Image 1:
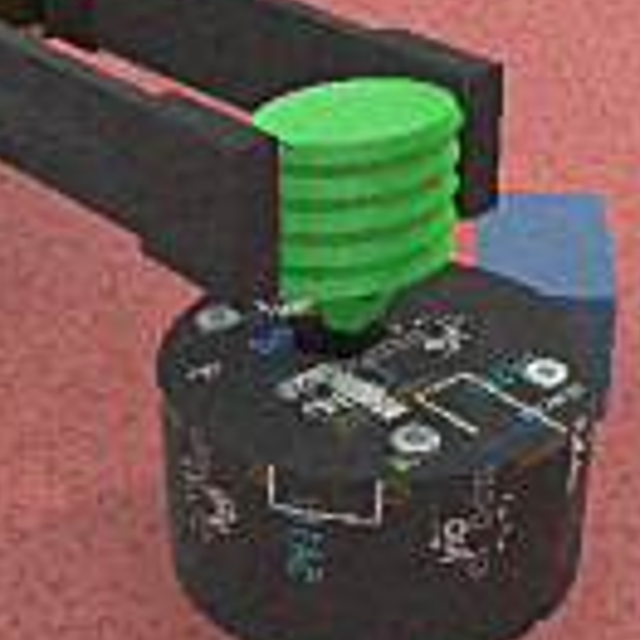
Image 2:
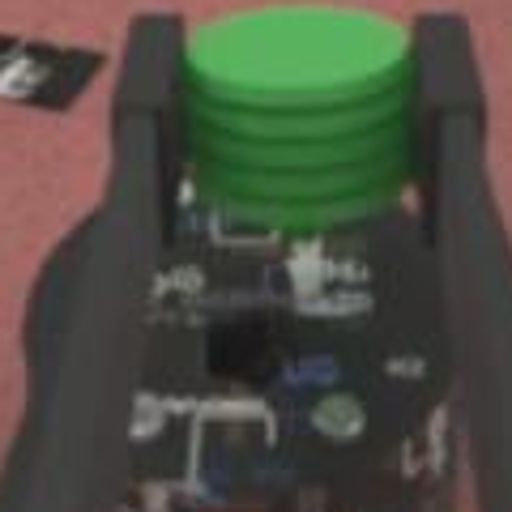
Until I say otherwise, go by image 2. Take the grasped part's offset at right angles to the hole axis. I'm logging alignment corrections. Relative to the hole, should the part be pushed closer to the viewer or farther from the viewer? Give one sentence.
It should be pushed closer to the viewer.

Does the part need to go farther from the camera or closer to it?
Closer to the camera, by 11.8 mm.

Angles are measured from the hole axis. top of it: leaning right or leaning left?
left

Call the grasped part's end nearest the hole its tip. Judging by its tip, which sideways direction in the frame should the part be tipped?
Left

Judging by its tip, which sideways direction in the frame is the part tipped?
Right

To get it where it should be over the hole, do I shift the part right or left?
left

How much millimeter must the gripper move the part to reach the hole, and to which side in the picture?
8.2 mm to the left

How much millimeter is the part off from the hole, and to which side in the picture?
8.2 mm to the right
